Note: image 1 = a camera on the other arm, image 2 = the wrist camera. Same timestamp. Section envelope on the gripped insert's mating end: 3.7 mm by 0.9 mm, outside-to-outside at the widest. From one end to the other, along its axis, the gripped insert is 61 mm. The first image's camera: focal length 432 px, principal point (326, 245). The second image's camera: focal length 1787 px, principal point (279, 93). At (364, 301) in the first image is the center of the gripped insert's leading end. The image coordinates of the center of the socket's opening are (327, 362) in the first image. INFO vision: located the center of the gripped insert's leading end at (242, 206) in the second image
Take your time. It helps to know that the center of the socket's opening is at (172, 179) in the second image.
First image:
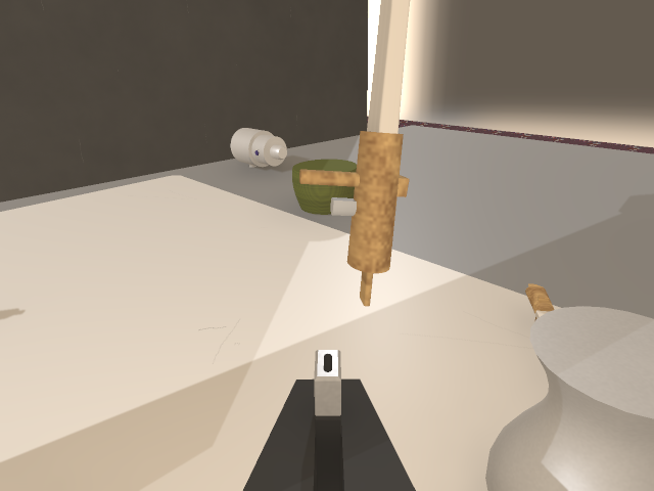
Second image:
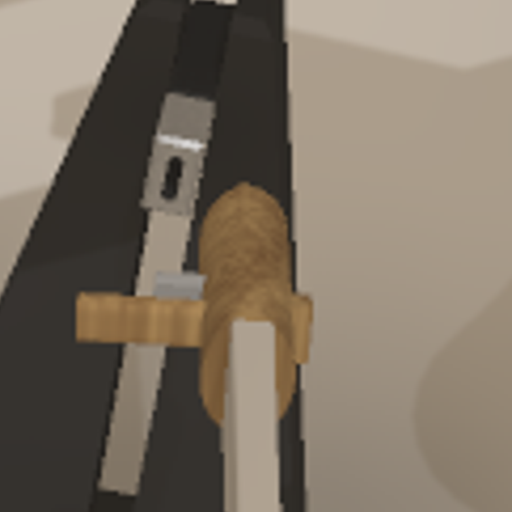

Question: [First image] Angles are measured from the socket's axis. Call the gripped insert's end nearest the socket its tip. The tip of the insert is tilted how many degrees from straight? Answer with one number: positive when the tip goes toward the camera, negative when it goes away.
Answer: +9°
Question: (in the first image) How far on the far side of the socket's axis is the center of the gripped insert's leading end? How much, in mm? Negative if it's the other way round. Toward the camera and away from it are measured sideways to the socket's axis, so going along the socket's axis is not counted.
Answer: 4
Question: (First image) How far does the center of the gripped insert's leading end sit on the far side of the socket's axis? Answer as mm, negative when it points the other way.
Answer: 4
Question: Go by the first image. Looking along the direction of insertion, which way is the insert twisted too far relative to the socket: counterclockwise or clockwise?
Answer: counterclockwise
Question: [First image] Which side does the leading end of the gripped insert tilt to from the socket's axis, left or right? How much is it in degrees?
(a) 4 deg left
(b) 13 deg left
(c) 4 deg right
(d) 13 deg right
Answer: a
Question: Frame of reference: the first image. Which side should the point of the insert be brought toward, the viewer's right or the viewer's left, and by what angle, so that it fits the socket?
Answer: The viewer's right, 4°
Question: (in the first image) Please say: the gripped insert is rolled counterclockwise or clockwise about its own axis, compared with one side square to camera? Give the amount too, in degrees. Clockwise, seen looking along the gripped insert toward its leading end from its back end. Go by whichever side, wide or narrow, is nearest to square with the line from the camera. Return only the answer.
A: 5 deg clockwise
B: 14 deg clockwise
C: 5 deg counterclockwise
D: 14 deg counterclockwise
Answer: D
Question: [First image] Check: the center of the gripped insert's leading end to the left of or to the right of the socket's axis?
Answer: Right
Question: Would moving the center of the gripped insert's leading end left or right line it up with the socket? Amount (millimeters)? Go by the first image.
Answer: Left, 5 mm
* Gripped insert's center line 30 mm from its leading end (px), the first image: (387, 72)
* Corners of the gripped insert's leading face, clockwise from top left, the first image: (358, 296), (365, 296), (370, 306), (363, 306)
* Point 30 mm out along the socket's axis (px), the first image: (325, 145)
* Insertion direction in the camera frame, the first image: [0.01, 0.91, 0.41]
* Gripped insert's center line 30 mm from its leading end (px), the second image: (250, 447)
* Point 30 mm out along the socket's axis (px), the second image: (106, 450)
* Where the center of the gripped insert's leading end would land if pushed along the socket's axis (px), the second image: (252, 150)
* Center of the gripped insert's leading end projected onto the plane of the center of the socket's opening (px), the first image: (363, 345)
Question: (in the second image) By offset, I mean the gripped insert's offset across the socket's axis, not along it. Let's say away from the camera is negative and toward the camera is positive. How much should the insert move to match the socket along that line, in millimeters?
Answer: -4 mm
